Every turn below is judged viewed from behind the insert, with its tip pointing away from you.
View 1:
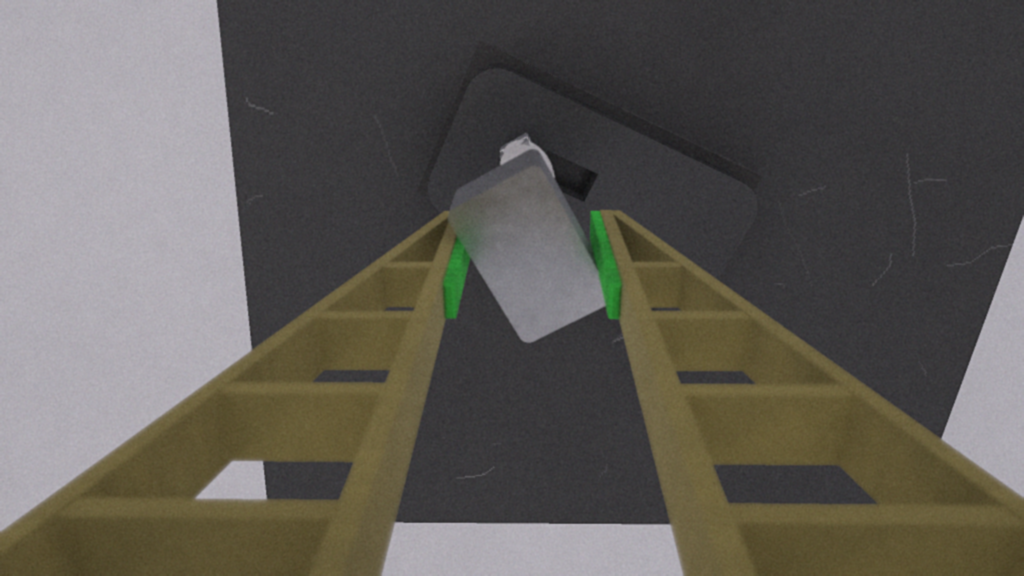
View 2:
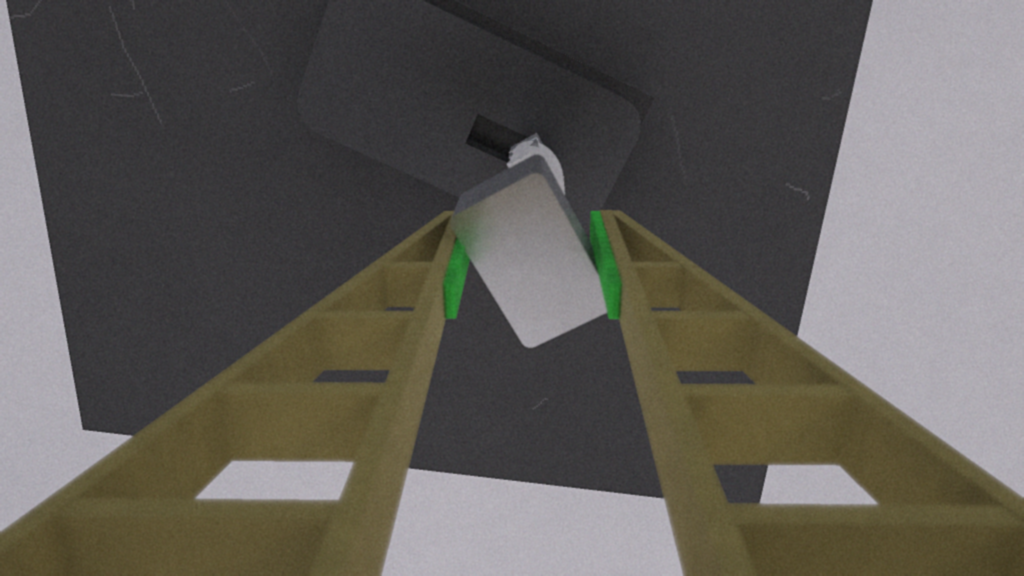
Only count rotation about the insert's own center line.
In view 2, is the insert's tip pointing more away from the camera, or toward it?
away
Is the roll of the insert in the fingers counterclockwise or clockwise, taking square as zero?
counterclockwise
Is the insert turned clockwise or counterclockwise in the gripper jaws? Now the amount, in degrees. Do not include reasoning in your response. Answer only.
29 degrees counterclockwise
